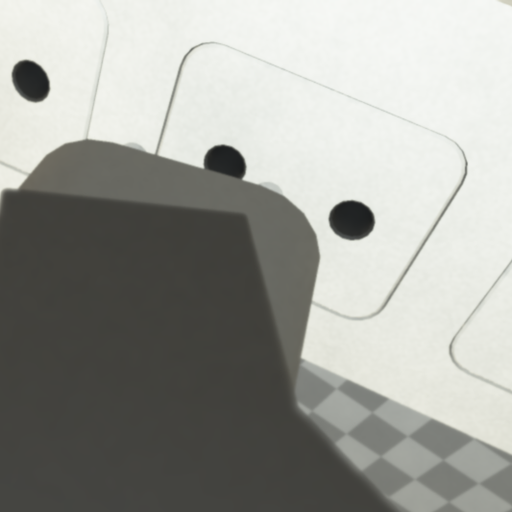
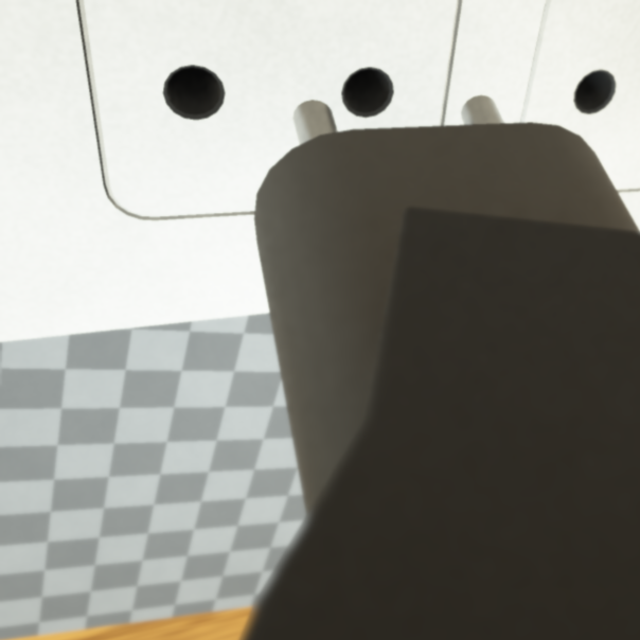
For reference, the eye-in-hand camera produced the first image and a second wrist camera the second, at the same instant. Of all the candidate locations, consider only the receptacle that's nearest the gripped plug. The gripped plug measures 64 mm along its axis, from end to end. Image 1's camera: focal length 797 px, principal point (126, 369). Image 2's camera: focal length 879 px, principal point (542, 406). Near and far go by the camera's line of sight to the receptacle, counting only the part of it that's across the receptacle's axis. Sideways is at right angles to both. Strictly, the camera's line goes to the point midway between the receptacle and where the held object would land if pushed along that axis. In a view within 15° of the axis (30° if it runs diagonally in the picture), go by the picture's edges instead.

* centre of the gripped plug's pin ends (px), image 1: (200, 175)
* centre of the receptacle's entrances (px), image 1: (287, 192)
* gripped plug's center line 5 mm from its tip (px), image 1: (192, 192)
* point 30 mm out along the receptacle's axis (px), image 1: (220, 321)
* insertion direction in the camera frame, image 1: [0.39, -0.63, 0.67]
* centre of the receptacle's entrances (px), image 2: (284, 92)
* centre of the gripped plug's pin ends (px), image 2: (397, 112)
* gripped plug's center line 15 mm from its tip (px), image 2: (428, 194)
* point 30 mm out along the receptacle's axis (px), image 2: (364, 253)
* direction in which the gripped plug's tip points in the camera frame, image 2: [-0.31, -0.76, 0.57]
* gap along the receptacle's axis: 4.6 mm
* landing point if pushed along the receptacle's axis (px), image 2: (385, 92)
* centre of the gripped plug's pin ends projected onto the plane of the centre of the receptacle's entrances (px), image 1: (211, 160)

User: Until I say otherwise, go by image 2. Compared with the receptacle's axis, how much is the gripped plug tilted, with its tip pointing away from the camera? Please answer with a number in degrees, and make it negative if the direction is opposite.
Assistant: -1

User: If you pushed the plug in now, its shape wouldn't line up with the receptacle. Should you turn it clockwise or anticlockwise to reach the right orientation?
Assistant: Turn it clockwise.

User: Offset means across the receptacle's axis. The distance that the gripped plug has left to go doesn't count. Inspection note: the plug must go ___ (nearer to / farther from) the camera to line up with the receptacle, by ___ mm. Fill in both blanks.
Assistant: Nearer to, 5.8 mm

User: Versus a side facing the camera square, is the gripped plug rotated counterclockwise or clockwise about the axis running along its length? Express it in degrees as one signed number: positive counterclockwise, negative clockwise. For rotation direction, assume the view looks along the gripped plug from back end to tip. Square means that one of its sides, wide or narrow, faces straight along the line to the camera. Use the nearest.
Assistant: -20

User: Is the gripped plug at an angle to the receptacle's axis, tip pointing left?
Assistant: no

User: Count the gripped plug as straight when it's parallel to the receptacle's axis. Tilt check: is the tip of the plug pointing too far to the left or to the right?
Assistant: right

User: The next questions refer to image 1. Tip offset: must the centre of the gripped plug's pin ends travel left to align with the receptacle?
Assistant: no

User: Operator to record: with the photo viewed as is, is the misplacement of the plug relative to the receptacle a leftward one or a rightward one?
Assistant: Leftward
